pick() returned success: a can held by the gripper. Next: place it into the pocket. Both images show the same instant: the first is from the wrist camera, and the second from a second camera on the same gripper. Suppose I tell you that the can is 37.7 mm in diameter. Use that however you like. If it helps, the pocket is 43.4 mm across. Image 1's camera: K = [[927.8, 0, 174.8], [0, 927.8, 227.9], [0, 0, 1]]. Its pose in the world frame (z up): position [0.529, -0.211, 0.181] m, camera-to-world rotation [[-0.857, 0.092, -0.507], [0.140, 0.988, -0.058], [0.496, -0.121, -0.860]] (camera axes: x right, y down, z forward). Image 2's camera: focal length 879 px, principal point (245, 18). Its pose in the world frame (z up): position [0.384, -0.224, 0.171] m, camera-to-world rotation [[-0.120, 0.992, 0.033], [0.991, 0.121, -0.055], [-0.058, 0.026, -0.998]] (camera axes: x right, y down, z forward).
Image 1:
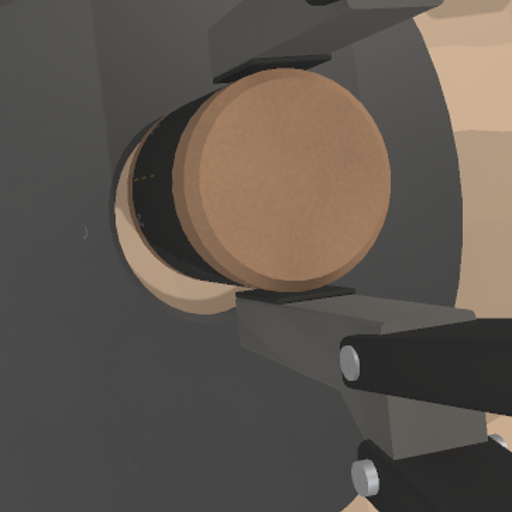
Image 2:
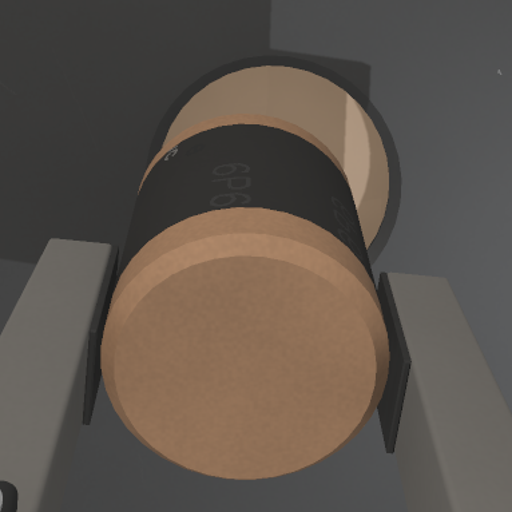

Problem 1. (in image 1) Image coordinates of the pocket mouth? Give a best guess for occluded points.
(206, 215)
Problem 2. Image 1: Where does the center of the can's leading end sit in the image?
(211, 191)
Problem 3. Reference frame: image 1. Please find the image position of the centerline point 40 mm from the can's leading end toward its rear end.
(288, 180)
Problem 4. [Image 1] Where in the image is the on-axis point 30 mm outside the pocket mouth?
(287, 194)
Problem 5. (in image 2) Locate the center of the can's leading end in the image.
(245, 209)
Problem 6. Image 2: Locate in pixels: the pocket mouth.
(272, 183)
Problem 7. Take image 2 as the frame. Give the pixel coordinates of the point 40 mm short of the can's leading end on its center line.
(245, 356)
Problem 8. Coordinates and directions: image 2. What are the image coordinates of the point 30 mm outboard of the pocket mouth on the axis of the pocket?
(266, 225)
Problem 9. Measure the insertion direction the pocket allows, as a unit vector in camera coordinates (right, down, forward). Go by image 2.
[0.06, -0.03, 1.00]
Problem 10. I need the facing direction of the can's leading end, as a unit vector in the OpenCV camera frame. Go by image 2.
[0.00, -0.28, 0.96]
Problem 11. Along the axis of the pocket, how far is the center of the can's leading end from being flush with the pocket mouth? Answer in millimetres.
8.8 mm
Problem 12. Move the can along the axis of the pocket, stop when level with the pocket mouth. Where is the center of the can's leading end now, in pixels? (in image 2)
(247, 197)
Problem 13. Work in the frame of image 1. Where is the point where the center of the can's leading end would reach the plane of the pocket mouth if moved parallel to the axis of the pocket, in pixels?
(190, 197)
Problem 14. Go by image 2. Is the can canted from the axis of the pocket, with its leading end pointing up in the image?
Yes
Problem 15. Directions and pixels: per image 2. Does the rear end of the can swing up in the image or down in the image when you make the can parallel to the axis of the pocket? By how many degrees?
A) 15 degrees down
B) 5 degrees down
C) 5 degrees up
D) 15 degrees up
D
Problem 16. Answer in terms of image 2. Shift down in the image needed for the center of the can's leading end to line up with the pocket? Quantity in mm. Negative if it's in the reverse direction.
-2.7
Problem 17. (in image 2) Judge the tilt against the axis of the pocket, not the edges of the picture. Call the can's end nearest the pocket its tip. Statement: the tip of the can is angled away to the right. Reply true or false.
false
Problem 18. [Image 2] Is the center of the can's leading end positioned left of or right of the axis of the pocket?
Left
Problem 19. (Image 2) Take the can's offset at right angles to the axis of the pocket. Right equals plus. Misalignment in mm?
-4.5 mm
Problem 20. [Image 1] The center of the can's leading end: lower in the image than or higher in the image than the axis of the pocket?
Higher
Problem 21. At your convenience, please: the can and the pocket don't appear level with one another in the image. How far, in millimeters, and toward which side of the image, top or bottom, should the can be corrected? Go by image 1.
Toward the bottom, 4.6 mm
